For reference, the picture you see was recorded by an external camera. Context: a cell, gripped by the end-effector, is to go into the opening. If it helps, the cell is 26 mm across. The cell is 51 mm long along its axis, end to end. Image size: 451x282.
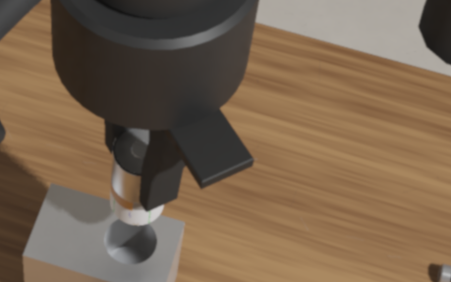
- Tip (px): [136, 200]
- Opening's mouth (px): [130, 240]
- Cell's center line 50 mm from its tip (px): [141, 150]
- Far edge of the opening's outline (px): [132, 216]
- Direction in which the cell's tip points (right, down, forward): [0.00, 0.58, 0.81]
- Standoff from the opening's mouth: 39 mm
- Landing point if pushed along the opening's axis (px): [133, 239]
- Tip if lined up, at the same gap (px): [133, 202]
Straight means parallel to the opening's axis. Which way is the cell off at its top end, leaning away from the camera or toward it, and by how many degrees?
Toward the camera, 3°
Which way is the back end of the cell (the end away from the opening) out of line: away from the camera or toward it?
Toward it
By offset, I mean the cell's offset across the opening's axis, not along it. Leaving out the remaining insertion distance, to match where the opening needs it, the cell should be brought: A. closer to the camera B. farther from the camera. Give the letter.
A
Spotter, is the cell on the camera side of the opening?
No
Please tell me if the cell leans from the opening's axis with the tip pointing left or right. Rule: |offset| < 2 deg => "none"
none
